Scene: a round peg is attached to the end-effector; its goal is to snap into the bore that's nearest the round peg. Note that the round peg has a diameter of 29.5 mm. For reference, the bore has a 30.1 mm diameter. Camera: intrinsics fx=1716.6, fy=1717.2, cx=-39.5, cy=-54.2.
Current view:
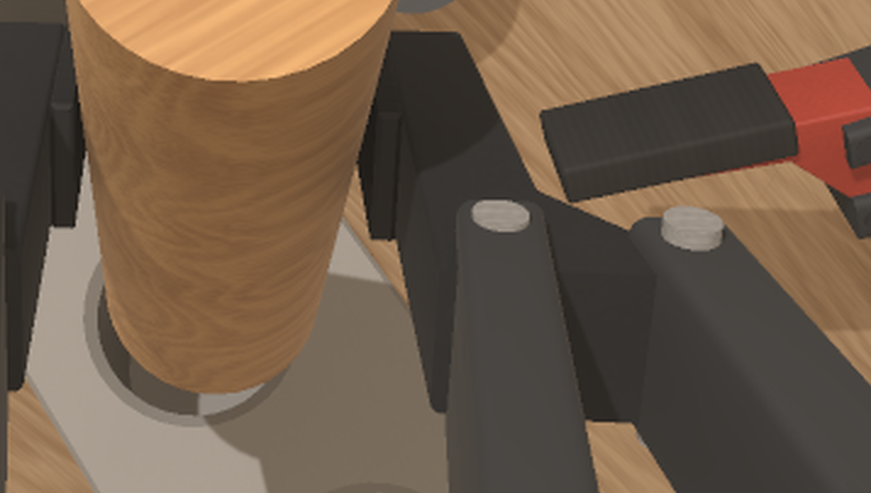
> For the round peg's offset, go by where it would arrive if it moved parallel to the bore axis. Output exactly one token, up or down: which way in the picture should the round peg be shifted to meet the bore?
up
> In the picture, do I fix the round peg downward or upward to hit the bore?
Fix it upward in the picture.
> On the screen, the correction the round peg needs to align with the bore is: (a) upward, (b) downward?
(a) upward
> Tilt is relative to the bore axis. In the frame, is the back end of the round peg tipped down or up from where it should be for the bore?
up
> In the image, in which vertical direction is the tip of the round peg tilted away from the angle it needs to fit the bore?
Down
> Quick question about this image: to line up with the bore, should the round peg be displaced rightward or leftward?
It should be displaced leftward.
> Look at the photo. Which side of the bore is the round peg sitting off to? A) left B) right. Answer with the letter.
B
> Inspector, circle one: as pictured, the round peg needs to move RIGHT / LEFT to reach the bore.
Left
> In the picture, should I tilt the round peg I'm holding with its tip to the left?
No
